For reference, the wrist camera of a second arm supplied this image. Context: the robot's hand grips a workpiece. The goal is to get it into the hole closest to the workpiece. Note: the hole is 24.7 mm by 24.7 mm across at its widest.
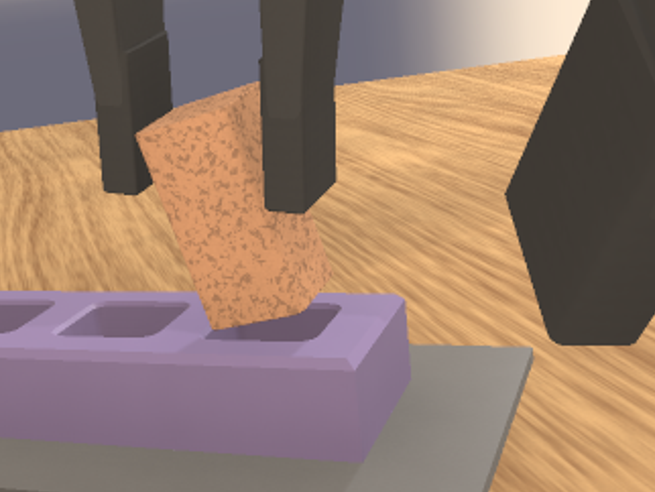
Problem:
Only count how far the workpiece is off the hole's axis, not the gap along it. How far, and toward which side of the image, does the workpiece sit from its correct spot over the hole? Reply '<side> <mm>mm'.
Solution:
right 0.9mm
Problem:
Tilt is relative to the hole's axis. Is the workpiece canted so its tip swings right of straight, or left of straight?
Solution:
Right
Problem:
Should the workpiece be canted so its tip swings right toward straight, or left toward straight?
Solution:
Left
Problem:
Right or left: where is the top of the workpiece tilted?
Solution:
left
